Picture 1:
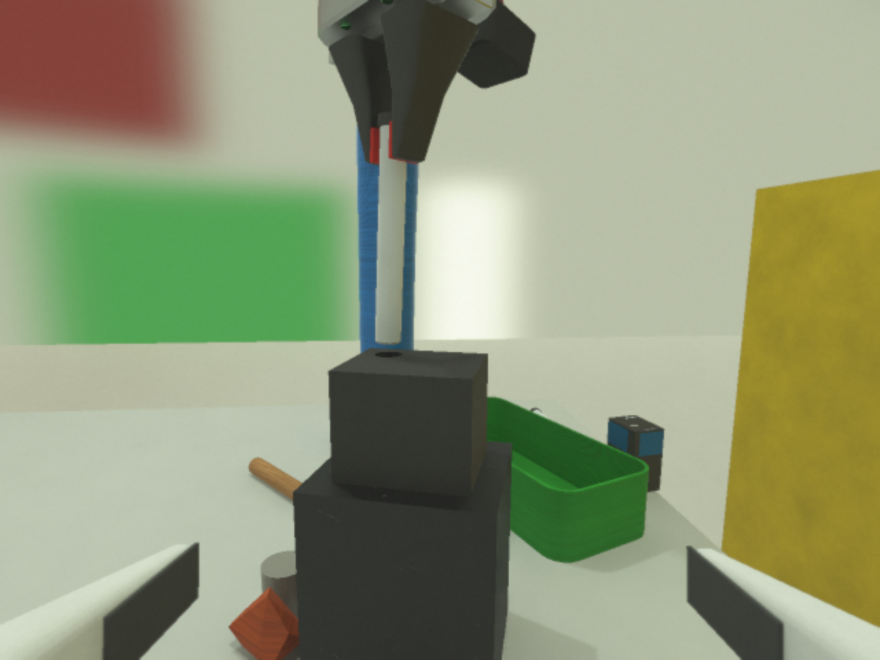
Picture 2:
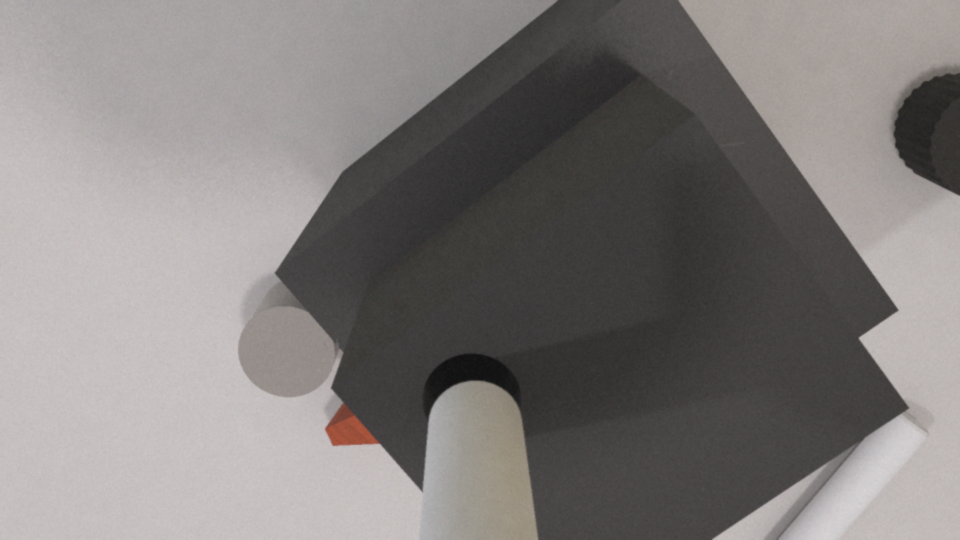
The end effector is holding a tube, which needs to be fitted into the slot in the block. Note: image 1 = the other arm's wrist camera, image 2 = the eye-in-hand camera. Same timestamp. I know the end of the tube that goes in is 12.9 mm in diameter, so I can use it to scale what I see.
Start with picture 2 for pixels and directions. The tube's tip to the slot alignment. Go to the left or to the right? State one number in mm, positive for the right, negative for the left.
-0.6
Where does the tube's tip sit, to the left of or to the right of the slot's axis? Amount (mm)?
Right, 0.6 mm
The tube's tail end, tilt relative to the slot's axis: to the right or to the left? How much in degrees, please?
Right, 1 degree
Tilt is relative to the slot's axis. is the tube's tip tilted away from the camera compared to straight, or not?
yes
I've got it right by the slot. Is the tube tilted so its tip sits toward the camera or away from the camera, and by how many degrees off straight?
Tip away from the camera, 2°
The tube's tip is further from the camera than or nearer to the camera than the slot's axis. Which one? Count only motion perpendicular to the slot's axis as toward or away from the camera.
Further
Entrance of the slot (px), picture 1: (388, 354)
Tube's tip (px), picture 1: (387, 342)
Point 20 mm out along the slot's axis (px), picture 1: (388, 315)
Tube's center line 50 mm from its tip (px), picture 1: (390, 241)
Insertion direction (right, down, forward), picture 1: [0.00, 0.99, 0.16]
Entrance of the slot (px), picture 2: (471, 399)
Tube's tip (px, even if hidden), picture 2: (475, 422)
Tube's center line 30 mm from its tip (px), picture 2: (477, 523)
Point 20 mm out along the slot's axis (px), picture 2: (469, 461)
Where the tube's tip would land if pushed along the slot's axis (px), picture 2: (475, 404)
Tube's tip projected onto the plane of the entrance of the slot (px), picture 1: (388, 354)
